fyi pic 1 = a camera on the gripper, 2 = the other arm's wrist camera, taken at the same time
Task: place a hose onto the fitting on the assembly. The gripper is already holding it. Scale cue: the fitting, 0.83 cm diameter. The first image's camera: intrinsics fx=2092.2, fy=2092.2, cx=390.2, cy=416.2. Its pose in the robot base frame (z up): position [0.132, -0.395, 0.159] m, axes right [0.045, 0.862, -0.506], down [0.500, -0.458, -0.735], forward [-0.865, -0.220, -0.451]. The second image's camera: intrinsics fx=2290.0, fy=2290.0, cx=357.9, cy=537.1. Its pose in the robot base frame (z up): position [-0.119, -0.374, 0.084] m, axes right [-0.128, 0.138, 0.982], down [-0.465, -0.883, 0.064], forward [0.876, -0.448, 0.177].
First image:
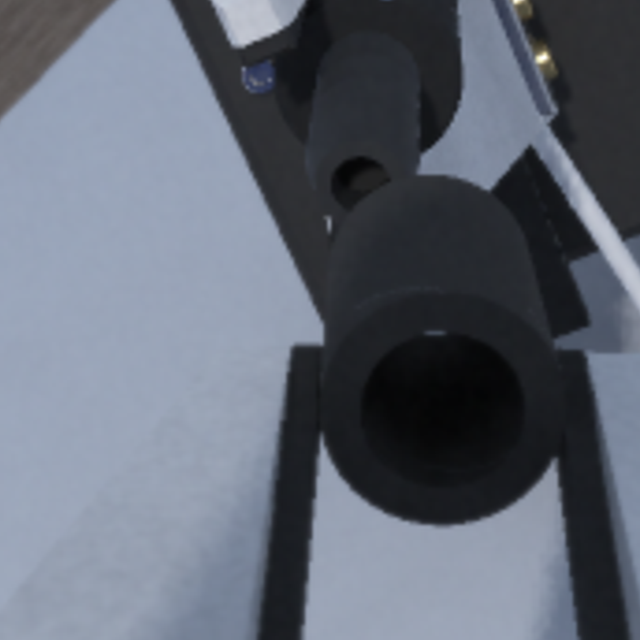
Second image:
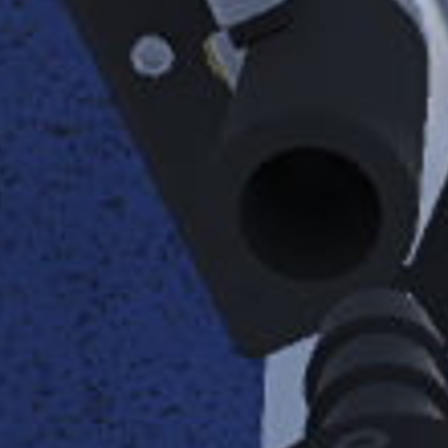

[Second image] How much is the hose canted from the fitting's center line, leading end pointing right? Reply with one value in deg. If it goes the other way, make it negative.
-4
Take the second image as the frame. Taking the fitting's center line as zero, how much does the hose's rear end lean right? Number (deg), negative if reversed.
4
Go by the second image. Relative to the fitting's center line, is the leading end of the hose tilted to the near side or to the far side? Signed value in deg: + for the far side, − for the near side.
3
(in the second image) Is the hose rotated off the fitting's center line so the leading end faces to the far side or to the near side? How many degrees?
Far side, 3 degrees
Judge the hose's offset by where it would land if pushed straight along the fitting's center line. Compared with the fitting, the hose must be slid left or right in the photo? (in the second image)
Right
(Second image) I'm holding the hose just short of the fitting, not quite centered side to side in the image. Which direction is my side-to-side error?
Leftward.
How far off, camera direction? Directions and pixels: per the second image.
3.7 mm too close to the camera.
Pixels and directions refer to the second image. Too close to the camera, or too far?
Too close.
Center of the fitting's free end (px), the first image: (360, 185)
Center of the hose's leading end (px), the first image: (429, 271)
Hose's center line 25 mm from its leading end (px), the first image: (441, 398)
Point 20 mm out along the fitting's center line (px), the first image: (352, 290)
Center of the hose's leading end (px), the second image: (310, 215)
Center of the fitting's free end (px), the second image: (377, 342)
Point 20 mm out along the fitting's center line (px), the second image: (368, 223)
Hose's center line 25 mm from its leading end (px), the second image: (335, 79)
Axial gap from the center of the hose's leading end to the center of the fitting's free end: 11.4 mm
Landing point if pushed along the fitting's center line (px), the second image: (310, 283)
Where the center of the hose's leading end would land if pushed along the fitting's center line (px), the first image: (428, 213)
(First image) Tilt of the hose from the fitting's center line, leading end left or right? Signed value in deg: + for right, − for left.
-1
